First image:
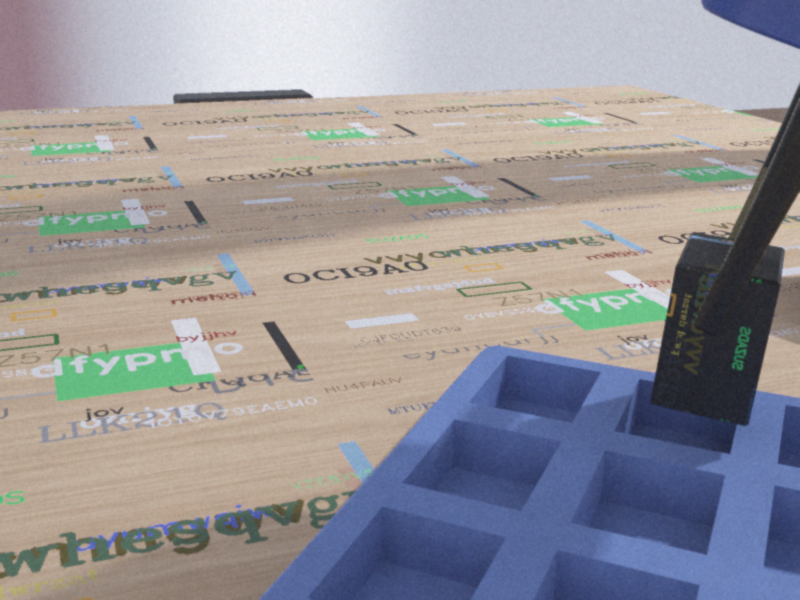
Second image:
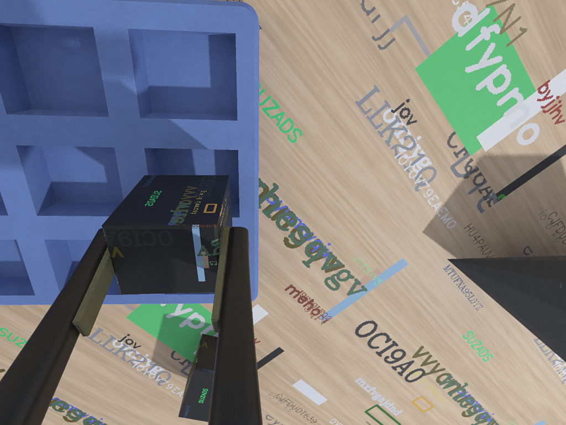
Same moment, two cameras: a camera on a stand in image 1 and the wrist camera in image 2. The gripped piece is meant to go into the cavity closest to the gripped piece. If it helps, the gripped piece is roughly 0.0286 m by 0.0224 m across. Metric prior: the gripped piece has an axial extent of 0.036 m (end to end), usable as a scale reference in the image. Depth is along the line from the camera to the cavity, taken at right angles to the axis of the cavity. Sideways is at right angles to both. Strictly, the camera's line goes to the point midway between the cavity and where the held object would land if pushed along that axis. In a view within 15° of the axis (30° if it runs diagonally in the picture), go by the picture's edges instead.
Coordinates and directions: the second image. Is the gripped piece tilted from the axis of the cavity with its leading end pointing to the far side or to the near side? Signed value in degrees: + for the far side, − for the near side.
-3

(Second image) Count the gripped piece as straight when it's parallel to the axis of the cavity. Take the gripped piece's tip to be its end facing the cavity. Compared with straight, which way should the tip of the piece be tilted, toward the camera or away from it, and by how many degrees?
Away from the camera, 3°

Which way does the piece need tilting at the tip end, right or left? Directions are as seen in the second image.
Right

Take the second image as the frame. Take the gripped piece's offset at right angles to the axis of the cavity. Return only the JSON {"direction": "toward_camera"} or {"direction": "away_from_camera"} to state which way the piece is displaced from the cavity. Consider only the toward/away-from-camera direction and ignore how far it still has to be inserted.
{"direction": "away_from_camera"}

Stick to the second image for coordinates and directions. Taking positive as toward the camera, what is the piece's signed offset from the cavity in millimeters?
-4.2 mm

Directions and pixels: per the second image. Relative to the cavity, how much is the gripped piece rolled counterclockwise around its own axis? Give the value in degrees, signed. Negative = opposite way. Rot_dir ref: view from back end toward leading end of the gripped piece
+1

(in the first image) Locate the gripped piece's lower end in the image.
[704, 392]

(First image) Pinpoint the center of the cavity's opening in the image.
[681, 413]

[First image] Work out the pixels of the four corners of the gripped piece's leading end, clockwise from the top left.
[668, 362], [751, 380], [744, 426], [653, 404]

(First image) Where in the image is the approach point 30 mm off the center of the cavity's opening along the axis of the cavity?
[695, 301]

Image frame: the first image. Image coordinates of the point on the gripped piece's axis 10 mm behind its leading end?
[711, 355]

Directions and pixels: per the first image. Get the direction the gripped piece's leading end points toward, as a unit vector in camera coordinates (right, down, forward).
[-0.07, 0.93, 0.37]

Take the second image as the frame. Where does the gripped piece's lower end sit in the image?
[191, 203]

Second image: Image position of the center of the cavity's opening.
[194, 184]

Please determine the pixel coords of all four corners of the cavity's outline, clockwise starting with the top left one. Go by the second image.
[144, 148], [238, 150], [239, 217], [153, 216]

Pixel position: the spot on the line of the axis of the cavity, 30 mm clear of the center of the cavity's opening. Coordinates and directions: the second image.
[175, 218]

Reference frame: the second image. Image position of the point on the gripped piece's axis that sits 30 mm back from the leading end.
[170, 250]

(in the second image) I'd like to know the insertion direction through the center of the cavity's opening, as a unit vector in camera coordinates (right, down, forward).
[-0.06, -0.41, 0.91]

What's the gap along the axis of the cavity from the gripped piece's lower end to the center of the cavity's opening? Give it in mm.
6.9 mm

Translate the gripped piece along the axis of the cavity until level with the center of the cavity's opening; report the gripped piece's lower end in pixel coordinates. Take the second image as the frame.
[194, 196]

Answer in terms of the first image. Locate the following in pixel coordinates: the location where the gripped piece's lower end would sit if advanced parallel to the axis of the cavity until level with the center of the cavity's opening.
[700, 417]

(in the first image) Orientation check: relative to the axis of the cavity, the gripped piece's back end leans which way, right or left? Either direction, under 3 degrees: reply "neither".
Right

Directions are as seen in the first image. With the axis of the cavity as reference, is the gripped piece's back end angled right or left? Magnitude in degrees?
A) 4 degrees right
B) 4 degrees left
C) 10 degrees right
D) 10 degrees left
A
